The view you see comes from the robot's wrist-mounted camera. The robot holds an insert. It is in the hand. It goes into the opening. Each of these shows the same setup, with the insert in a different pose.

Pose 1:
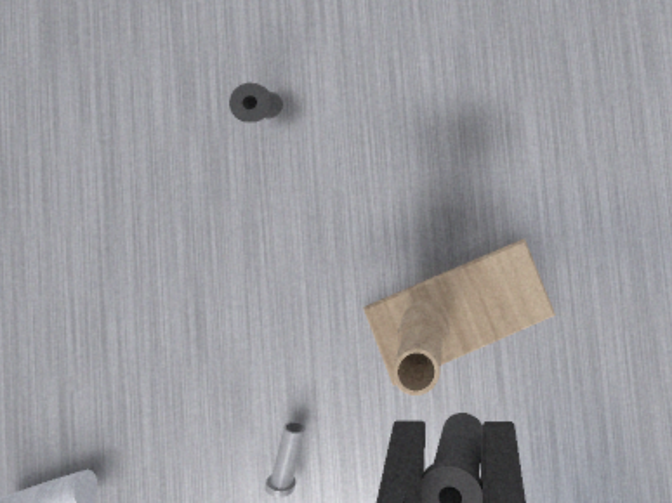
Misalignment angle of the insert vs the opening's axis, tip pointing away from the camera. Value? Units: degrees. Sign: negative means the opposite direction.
-10

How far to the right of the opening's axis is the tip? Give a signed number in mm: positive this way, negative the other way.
14.3

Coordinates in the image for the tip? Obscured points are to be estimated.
[463, 432]

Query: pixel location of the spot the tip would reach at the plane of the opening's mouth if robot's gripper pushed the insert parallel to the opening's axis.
[463, 377]

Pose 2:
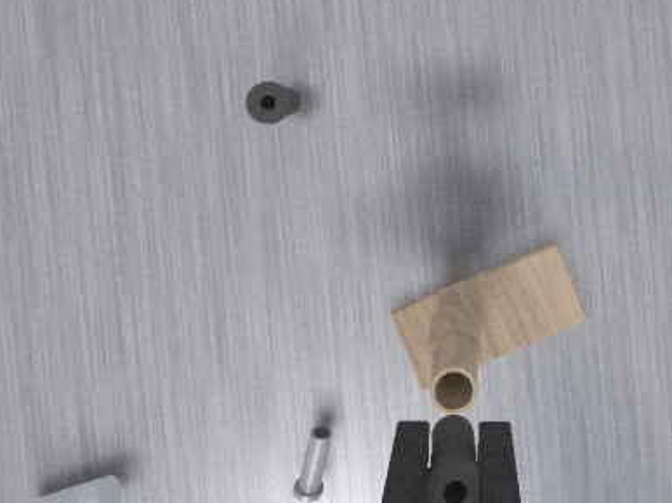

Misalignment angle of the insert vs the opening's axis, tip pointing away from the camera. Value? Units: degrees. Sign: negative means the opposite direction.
0

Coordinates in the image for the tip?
[452, 435]

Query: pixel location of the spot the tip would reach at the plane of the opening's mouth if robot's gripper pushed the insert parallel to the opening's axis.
[453, 385]
